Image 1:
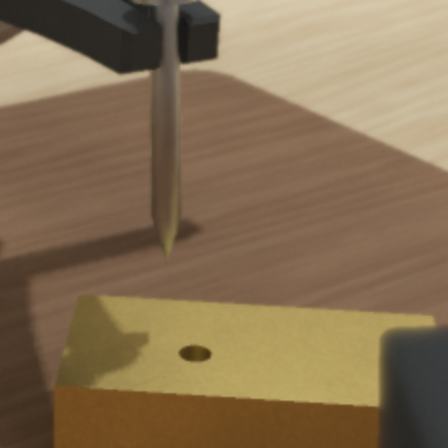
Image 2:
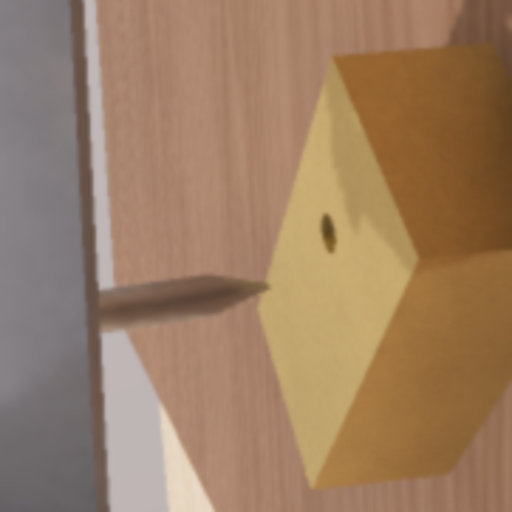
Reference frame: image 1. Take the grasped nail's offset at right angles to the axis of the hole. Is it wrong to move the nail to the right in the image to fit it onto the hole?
No

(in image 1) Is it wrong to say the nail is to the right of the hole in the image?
Yes

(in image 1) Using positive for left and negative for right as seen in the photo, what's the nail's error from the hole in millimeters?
+4.5 mm

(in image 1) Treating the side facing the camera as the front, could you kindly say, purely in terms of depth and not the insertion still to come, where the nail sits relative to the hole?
Behind it

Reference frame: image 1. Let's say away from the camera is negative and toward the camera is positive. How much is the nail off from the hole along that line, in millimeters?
-8.9 mm

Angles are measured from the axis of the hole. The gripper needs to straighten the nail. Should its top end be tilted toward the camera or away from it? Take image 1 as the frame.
toward

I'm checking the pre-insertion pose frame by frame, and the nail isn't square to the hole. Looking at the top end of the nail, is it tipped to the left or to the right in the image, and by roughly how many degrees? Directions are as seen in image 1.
To the left, about 3°

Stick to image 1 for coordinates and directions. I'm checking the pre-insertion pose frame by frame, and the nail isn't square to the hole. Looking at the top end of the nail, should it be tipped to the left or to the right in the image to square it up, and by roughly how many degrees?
To the right, about 3°

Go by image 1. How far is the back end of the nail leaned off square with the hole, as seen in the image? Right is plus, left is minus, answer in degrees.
-3°
